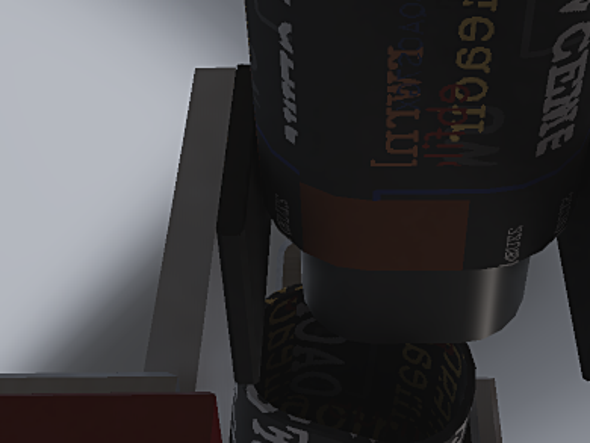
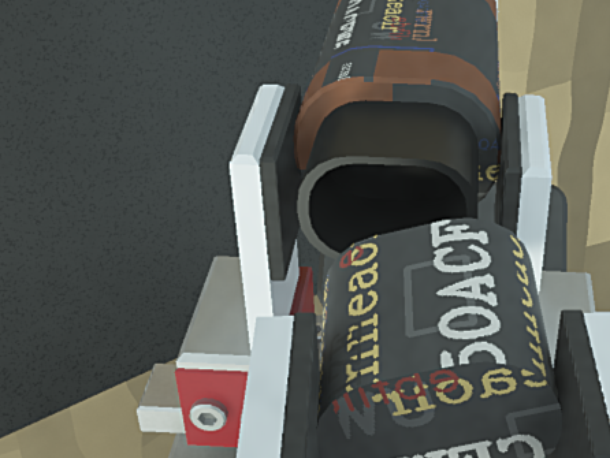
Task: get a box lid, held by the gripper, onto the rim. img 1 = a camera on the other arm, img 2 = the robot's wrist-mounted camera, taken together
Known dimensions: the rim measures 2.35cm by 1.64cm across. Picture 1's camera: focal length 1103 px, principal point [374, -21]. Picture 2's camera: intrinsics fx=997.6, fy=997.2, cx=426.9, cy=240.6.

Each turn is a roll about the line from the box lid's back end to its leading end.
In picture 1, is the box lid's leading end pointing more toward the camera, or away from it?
toward
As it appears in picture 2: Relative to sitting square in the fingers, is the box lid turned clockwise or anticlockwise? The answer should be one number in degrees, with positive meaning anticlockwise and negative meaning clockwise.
15
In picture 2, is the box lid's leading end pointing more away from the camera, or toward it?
away
